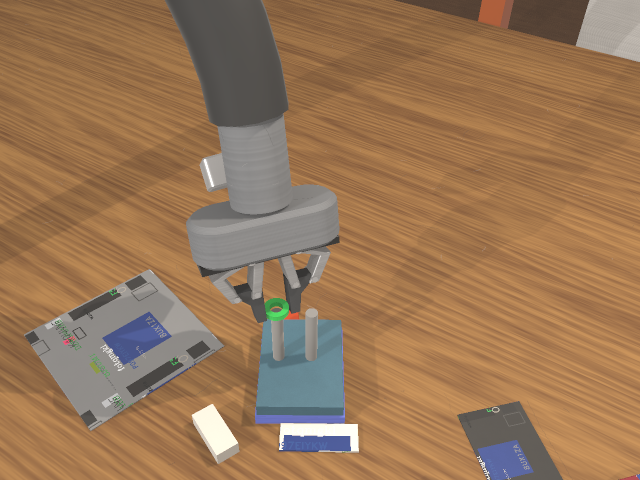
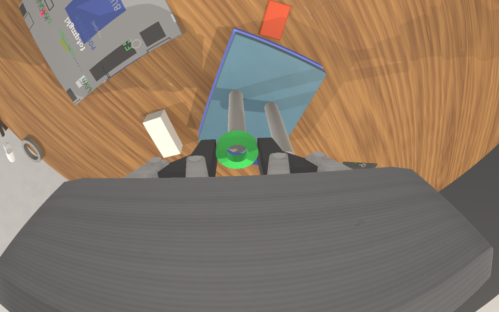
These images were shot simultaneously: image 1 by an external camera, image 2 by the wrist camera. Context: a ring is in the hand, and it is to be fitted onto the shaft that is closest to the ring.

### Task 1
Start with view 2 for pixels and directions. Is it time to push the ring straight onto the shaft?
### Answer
Yes. It's lined up and straight, so guide it straight on.
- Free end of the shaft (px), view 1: (276, 312)
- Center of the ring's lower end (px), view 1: (276, 311)
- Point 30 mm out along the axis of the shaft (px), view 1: (275, 285)
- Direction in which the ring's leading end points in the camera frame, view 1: [-0.01, 0.74, 0.67]
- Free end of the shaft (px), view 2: (237, 145)
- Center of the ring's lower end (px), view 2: (236, 146)
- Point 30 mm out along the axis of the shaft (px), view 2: (239, 196)
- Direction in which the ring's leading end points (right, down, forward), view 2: [-0.07, -0.67, 0.74]
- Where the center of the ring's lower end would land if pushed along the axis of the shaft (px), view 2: (236, 145)
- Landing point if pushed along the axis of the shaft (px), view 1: (276, 312)
